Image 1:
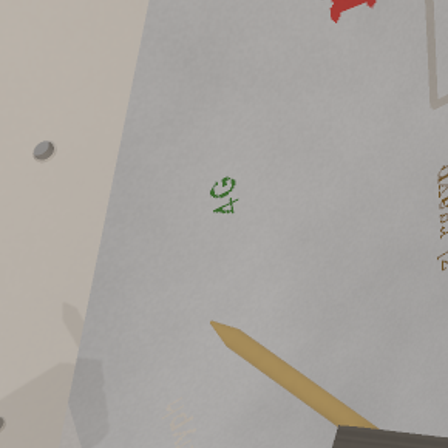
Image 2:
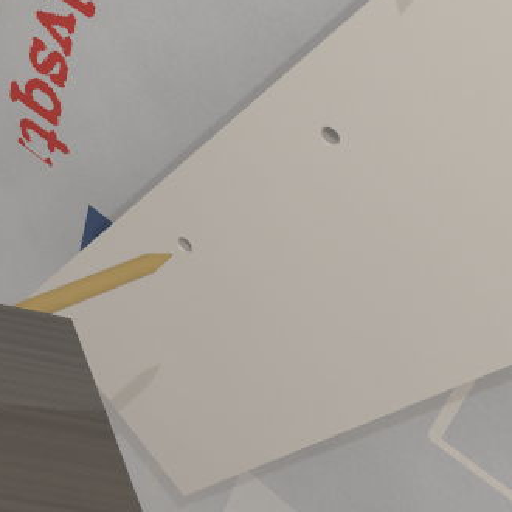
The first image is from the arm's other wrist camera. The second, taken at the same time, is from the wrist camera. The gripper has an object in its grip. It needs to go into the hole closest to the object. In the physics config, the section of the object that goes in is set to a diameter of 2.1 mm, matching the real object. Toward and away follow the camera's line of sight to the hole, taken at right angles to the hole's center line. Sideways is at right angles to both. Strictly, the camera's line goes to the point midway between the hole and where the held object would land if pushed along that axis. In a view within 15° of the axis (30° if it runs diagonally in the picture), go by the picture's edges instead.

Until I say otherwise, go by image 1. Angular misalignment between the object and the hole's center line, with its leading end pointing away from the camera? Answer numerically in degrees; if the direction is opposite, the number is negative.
-15
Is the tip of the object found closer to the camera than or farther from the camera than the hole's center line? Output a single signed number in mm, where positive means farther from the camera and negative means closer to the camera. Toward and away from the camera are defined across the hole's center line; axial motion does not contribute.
4.9
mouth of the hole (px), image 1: [45, 151]
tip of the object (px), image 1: [210, 321]
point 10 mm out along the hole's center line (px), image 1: [82, 187]
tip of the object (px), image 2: [171, 254]
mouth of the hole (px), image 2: [329, 136]
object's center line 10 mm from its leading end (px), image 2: [102, 281]
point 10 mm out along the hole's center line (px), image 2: [289, 175]
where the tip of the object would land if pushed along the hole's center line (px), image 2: [330, 104]
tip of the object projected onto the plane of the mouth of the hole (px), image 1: [63, 179]
